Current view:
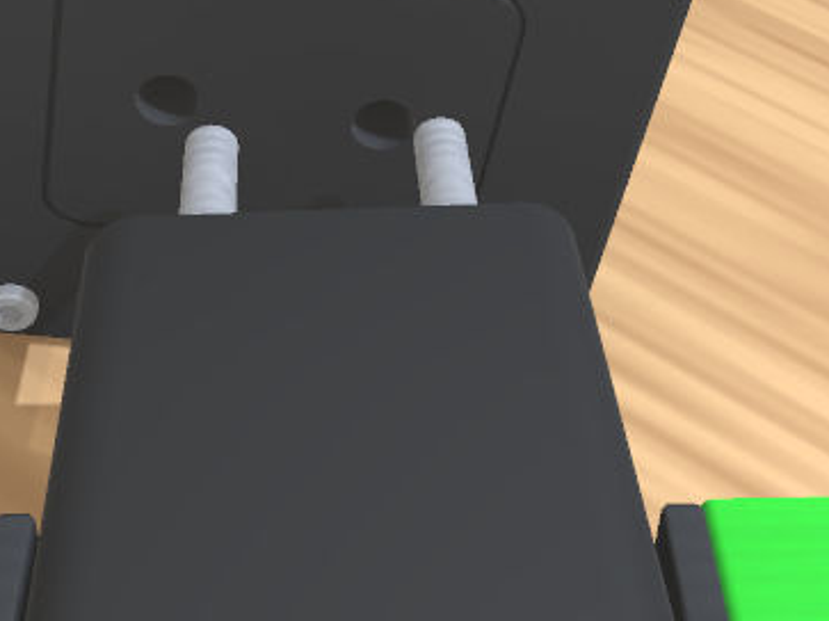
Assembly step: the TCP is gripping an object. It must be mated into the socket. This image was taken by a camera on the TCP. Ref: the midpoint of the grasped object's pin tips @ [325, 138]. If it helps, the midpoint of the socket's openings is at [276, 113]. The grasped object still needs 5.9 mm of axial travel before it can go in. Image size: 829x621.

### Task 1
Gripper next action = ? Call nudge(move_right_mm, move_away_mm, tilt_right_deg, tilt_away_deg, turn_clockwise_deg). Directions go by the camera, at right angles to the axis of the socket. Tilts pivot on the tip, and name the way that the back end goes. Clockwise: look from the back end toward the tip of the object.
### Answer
nudge(-4.3, 2.1, -1, 3, 10)
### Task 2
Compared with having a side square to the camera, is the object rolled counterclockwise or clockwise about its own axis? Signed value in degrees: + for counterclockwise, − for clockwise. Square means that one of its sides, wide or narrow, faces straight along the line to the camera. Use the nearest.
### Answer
-1
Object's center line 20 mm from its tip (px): [333, 308]
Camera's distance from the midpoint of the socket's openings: 13.1 cm
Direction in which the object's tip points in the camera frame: [-0.07, -0.49, 0.87]
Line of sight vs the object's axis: 37°
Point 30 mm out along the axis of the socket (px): [265, 383]
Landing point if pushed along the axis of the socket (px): [325, 94]
